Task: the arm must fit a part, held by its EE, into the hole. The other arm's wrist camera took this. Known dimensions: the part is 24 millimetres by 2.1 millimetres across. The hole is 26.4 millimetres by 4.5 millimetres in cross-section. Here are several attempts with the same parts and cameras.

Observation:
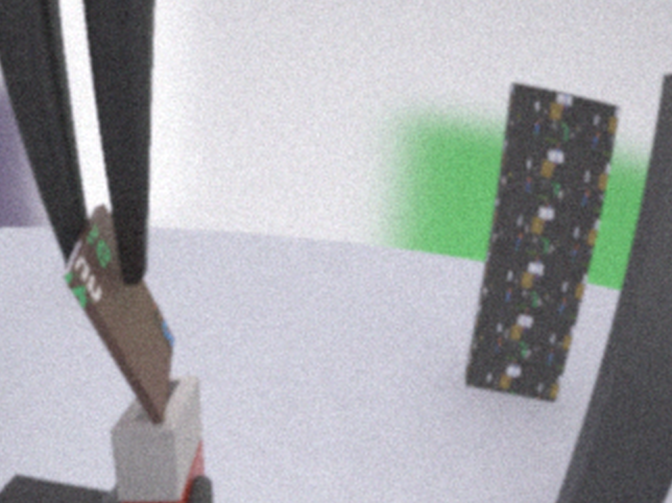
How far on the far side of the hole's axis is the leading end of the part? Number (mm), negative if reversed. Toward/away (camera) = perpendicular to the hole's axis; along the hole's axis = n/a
-5
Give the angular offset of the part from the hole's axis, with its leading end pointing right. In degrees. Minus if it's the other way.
21
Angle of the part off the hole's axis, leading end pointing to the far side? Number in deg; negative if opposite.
21
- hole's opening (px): [159, 398]
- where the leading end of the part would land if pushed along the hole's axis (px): [167, 406]

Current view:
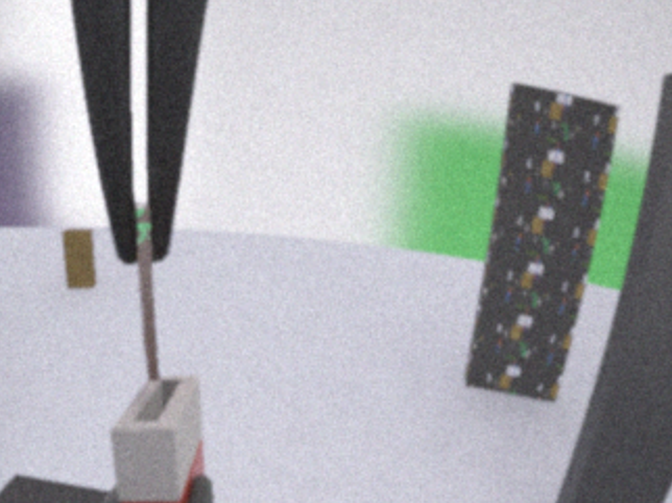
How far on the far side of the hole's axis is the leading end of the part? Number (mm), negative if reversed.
8
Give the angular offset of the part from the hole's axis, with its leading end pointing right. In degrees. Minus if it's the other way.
0
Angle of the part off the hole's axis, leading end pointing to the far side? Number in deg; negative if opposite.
4
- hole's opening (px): [159, 398]
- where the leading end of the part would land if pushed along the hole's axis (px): [152, 387]

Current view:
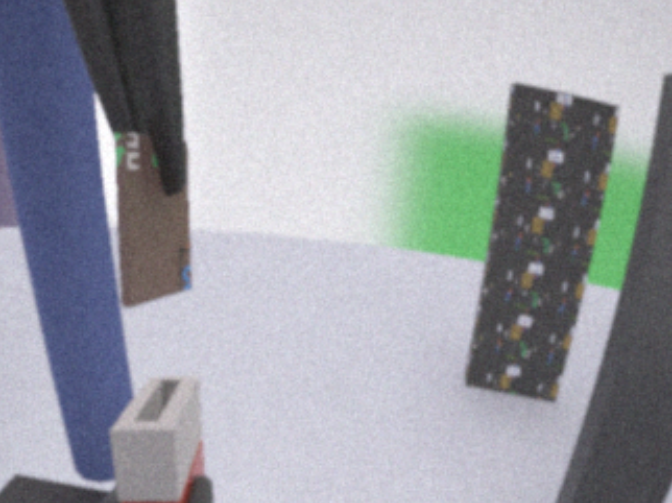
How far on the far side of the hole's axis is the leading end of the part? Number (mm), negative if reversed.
8
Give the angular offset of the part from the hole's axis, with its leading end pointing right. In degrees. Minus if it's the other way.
0
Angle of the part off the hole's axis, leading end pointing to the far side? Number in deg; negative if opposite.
0
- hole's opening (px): [159, 398]
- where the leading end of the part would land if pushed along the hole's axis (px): [165, 386]

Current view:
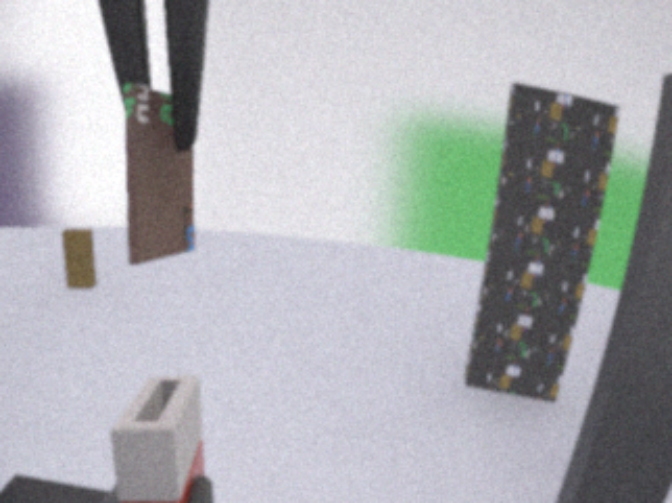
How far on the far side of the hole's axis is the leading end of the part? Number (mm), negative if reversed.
5
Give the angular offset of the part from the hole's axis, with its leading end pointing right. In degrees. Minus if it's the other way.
0
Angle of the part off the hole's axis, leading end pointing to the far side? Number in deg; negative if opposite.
1
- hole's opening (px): [159, 398]
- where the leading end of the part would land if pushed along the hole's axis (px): [171, 390]

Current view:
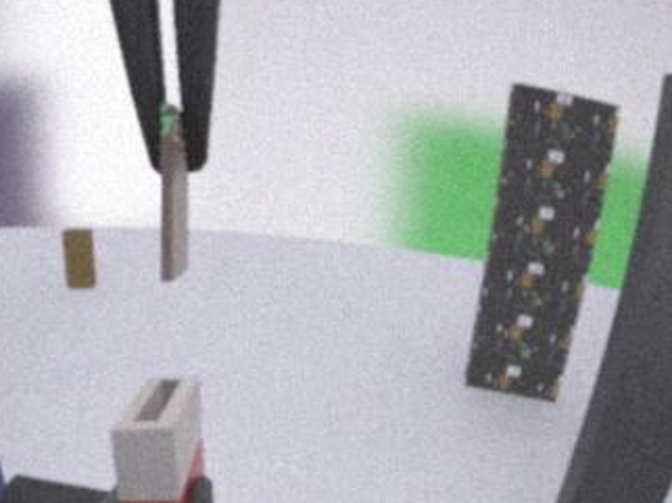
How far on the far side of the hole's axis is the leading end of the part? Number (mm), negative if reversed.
6
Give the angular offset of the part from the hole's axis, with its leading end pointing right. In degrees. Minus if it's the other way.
-2
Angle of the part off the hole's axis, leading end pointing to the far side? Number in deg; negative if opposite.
-1
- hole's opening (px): [159, 398]
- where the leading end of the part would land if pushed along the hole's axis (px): [181, 388]

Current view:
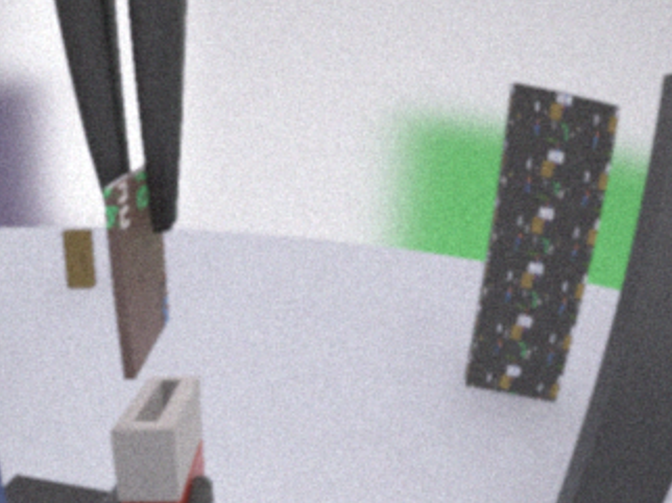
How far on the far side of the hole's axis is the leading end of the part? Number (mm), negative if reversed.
-5
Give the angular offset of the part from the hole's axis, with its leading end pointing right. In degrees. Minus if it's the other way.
2
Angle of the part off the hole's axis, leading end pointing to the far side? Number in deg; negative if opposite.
14
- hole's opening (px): [159, 398]
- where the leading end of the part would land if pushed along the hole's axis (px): [153, 407]

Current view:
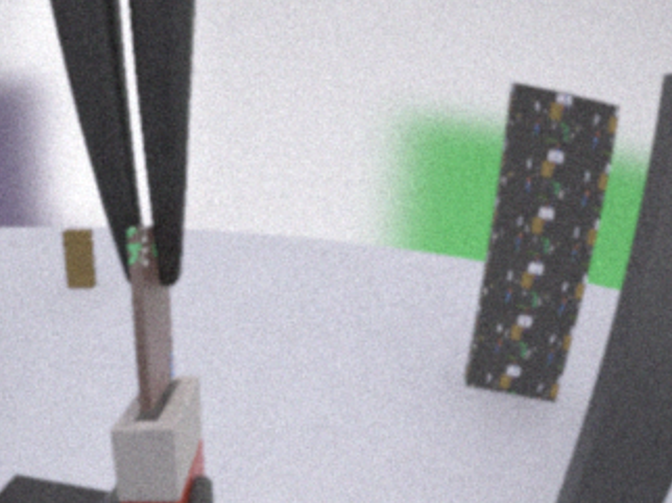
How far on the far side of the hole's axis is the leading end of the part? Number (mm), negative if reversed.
0
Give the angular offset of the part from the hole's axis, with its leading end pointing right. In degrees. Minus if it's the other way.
0
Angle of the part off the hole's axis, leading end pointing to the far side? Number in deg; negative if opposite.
0
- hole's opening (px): [159, 398]
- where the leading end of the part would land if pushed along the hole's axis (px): [159, 398]
